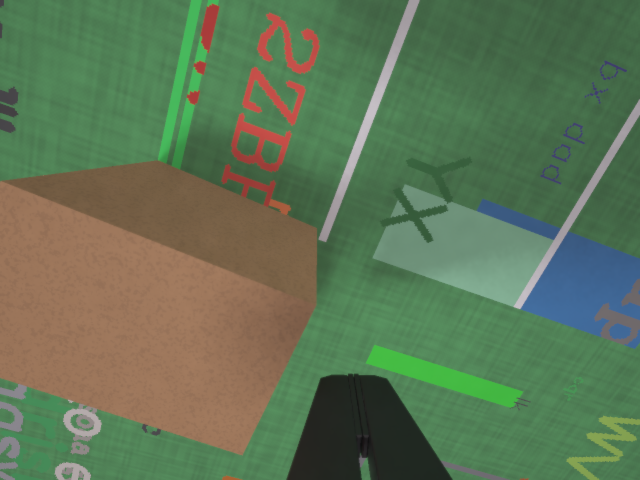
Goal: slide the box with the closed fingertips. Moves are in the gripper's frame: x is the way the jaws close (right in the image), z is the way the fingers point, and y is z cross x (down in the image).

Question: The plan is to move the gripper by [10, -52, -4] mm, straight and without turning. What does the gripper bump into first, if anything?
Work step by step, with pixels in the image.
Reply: Path of the gripper's tip: [352, 382] to [415, 187]
Height above the table: 50 mm to 55 mm
Nothing is in the way.
Answer: Nothing

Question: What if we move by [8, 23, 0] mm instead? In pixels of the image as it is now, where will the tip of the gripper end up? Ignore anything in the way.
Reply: [376, 450]

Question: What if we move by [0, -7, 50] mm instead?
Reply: [340, 278]

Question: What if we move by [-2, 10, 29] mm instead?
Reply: [337, 346]

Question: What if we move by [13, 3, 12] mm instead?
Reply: [392, 361]

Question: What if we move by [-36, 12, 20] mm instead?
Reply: [237, 366]

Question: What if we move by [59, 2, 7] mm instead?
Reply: [556, 374]

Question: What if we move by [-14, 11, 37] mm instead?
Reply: [305, 335]
